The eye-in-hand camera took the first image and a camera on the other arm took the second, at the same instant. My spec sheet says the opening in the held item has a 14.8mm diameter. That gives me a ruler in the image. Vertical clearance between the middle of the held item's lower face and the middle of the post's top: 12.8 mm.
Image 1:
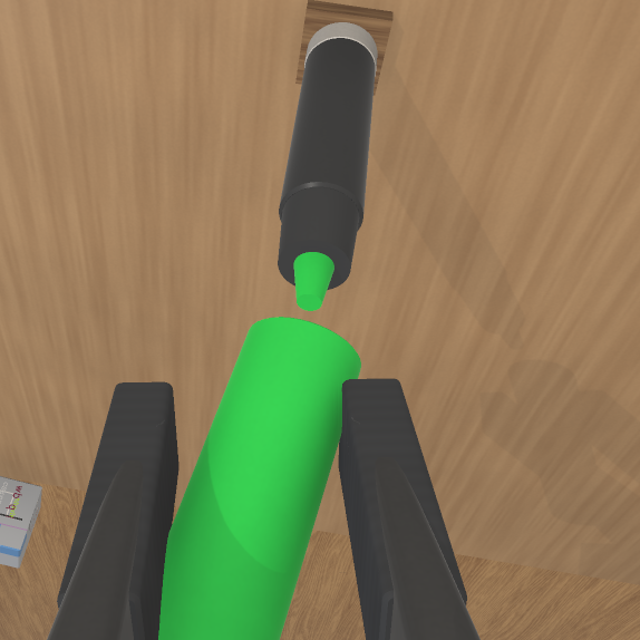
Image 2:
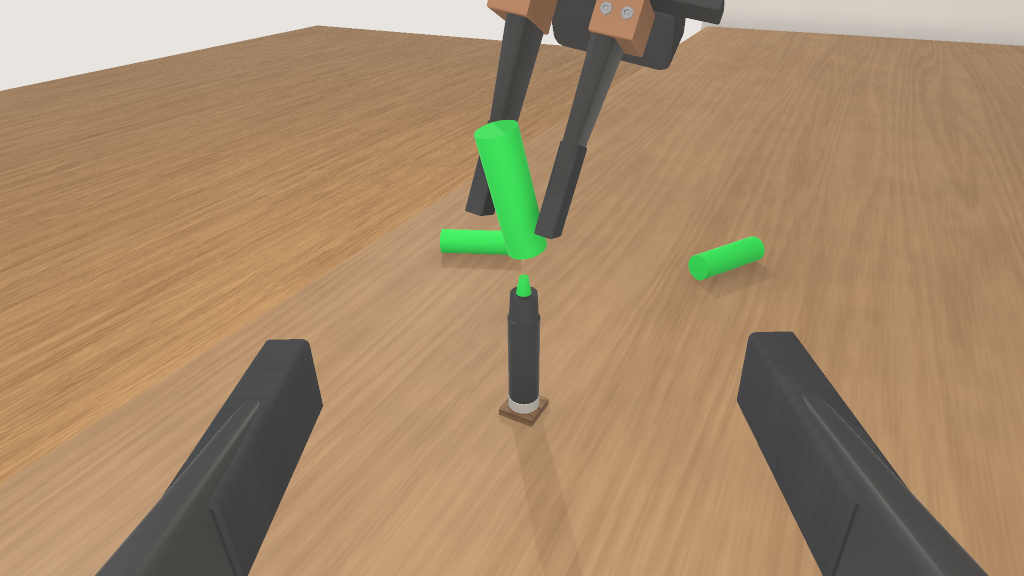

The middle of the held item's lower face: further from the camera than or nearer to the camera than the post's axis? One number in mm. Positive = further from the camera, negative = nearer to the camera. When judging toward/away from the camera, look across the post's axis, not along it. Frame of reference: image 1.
-3.5

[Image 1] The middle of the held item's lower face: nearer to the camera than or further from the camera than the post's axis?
nearer

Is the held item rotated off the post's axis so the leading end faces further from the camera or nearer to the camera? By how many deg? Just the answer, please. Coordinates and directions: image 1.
8.7 degrees nearer

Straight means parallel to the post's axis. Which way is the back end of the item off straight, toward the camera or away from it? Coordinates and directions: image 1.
Away from the camera, by 8.7°.

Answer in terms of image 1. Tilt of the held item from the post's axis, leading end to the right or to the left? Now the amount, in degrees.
10.2 degrees right

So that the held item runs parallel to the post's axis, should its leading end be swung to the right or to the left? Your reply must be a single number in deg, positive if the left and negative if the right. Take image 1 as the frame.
10.2

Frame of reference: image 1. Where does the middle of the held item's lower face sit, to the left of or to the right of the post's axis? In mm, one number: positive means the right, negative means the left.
0.2
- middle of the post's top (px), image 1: (309, 302)
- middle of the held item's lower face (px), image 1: (304, 350)
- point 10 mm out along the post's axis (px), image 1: (303, 349)
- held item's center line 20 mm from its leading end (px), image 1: (263, 468)
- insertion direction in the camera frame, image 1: [0.16, -0.76, 0.63]
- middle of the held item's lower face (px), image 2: (527, 248)
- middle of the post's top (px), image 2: (523, 276)
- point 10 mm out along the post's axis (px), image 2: (523, 257)
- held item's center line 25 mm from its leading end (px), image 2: (514, 198)
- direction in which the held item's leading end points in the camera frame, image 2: [0.24, 0.80, 0.56]
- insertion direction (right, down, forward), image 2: [0.01, 0.85, 0.53]
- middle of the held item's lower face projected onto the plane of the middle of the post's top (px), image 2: (527, 273)
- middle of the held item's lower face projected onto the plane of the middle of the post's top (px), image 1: (312, 288)
